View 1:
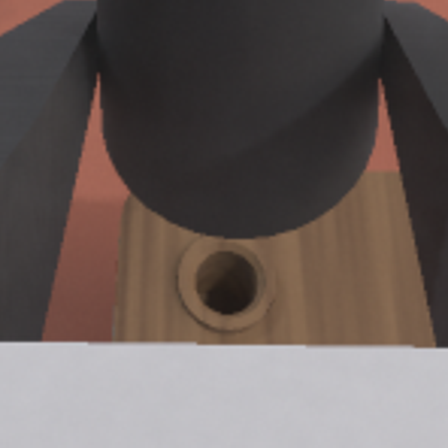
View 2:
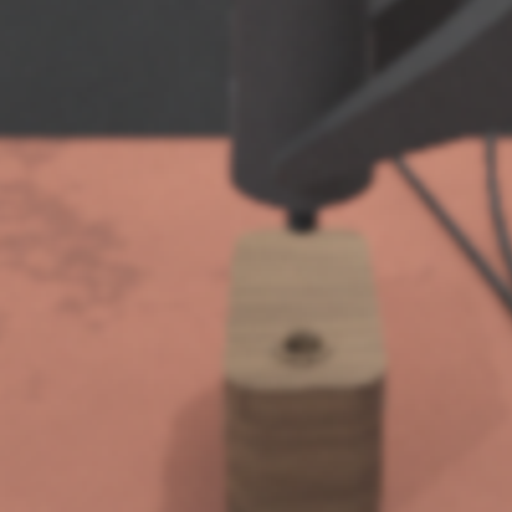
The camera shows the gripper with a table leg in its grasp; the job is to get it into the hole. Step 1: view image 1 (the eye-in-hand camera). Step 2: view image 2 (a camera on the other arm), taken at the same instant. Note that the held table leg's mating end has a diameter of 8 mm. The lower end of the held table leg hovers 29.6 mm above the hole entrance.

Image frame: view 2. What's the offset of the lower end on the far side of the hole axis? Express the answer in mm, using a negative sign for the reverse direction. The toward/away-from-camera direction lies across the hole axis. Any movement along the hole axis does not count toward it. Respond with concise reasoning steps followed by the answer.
View 2: lower end at [302, 225], hole at [302, 343]
View 1: lower end at [238, 165], hole at [227, 279]
Let g be the gap along the axis, d the offset away from view 2's camera, and s the offset to the right in view 2
s ≈ -0.1 mm
In view 2 it looks 24.3 mm out along the axis: 0.85 g + 0.53 d = 24.3
In view 1 it looks -1.4 mm across the axis (right is positive): 0.98 d + 0.2 s = -1.4
Solving: g = 29.5 mm, d = -1.4 mm
So: -1.4
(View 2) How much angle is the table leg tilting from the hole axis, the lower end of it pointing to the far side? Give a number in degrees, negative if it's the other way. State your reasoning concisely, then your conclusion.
If it were straight, the table leg would be seen about 63° from end-on
It's seen about 58° from end-on
Its tail end leans 63 - 58 = 5° to the near side, so its lower end points to the far side
So: 5
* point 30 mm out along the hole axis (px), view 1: [250, 165]
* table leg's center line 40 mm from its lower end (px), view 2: [303, 54]
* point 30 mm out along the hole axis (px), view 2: [303, 221]
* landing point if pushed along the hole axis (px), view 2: [302, 346]
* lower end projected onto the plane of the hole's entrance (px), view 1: [217, 277]
